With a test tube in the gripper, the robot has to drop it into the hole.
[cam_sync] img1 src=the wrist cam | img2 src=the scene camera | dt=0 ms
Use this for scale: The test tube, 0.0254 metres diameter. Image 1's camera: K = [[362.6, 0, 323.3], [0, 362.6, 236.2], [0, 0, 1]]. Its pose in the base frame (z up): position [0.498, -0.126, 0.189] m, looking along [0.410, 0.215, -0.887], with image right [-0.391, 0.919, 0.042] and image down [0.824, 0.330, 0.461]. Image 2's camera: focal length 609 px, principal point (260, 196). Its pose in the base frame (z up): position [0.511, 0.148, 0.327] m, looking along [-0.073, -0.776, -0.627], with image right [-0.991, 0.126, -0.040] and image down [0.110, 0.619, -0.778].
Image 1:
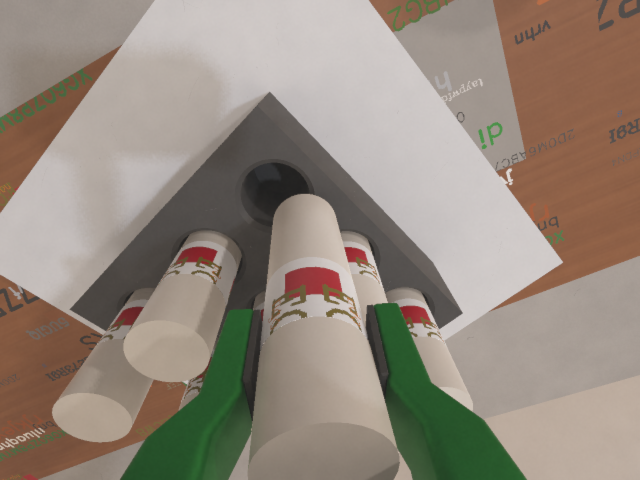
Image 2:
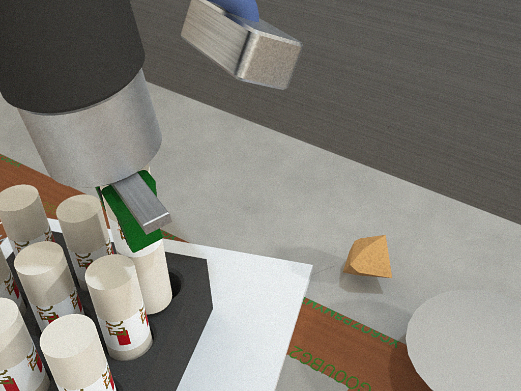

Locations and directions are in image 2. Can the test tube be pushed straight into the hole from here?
No. Swing the test tube's tail end 2 degrees away from the camera, pivoting on its tip. Shift the test tube 6 mm right and 14 mm away from the camera. Then slide it straight in.
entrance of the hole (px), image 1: (275, 198)
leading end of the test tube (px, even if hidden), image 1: (304, 222)
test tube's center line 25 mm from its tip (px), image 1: (307, 253)
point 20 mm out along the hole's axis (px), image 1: (270, 219)
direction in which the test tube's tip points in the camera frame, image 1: [-0.08, -0.46, 0.88]
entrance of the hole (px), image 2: (158, 284)
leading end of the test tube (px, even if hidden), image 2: (150, 298)
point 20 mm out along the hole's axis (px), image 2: (153, 261)
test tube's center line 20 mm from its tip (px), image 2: (146, 275)
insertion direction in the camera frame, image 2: [0.04, 0.78, 0.63]
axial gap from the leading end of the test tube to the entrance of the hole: 4 mm
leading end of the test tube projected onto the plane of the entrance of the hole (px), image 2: (152, 303)
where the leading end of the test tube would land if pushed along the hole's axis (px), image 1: (304, 218)

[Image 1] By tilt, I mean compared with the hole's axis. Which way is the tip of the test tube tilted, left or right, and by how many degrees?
Left, 2 degrees

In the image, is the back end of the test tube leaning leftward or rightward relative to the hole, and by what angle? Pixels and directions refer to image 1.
Rightward, 2°
